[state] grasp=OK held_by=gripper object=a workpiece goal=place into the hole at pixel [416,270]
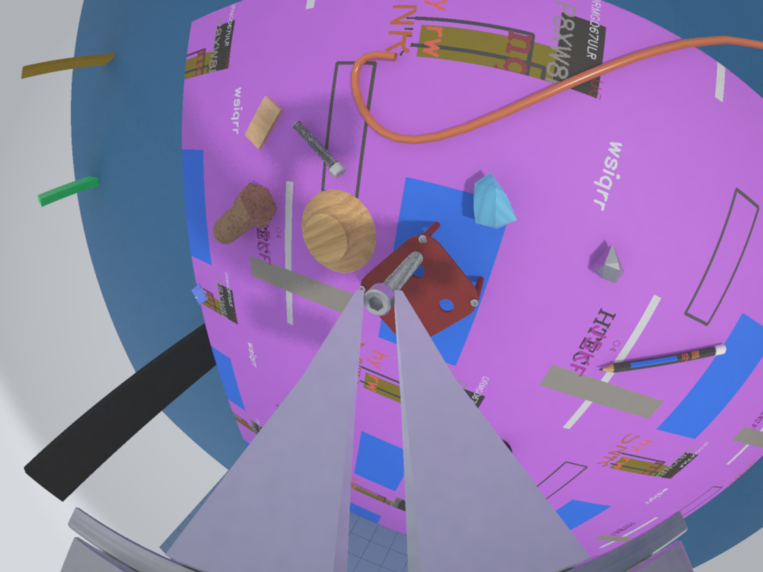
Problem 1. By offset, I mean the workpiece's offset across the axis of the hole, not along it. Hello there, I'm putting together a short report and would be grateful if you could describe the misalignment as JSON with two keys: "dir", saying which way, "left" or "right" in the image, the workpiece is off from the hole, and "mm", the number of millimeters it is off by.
{"dir": "right", "mm": 1.7}
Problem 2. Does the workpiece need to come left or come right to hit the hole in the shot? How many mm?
Left, 1.7 mm
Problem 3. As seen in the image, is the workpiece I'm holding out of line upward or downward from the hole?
upward
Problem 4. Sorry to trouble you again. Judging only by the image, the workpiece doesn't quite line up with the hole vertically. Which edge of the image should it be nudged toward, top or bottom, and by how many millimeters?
Bottom, 12.0 mm
